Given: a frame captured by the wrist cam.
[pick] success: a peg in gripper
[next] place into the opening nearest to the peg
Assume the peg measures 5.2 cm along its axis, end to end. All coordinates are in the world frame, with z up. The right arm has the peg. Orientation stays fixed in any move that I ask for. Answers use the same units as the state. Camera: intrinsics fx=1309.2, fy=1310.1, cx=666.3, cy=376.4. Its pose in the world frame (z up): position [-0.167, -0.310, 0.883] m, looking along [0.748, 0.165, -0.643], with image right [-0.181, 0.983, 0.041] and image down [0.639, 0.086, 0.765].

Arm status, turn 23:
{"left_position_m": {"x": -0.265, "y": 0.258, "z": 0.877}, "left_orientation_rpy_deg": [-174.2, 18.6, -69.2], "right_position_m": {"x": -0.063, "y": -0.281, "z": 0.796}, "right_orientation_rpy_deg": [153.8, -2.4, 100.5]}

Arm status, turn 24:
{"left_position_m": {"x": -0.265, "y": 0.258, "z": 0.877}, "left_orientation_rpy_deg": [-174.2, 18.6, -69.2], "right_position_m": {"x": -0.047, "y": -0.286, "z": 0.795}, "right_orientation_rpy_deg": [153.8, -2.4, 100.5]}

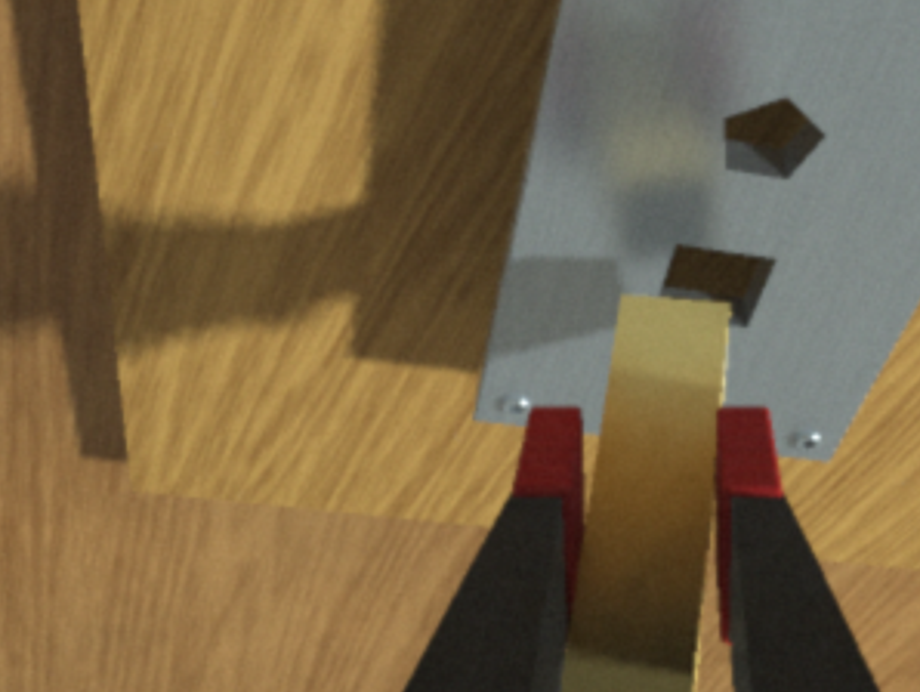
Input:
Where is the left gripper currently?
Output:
{"x": -0.265, "y": 0.258, "z": 0.877}

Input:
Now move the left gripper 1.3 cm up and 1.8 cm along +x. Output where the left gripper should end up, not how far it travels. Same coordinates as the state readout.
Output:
{"x": -0.247, "y": 0.258, "z": 0.890}

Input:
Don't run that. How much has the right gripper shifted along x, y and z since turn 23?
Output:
{"x": 0.016, "y": -0.005, "z": -0.001}

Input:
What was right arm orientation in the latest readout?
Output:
[153.8, -2.4, 100.5]
